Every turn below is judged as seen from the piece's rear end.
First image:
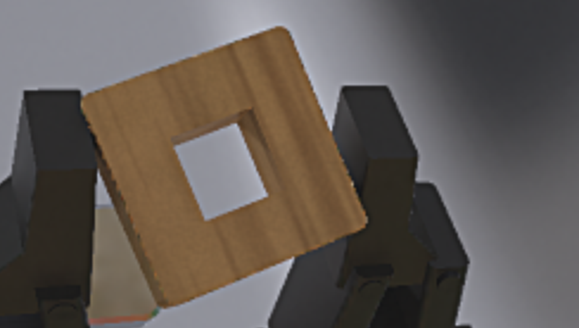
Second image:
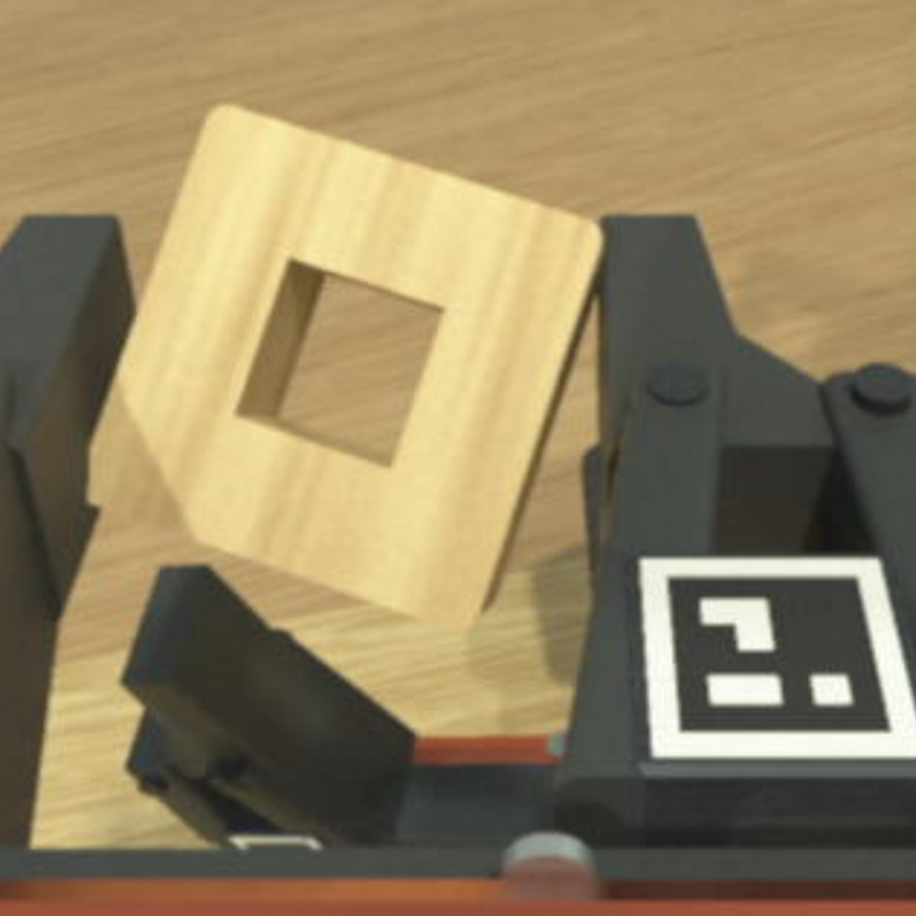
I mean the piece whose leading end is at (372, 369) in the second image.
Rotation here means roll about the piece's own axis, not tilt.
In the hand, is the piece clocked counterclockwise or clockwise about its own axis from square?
Clockwise
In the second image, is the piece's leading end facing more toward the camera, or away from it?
Away
